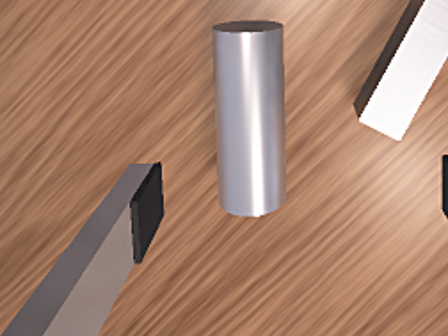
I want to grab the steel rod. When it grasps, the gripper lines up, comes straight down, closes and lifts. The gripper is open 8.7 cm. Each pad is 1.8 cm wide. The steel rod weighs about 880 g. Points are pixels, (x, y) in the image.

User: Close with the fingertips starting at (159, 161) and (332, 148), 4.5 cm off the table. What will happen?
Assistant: The fingers miss it, and close on air.
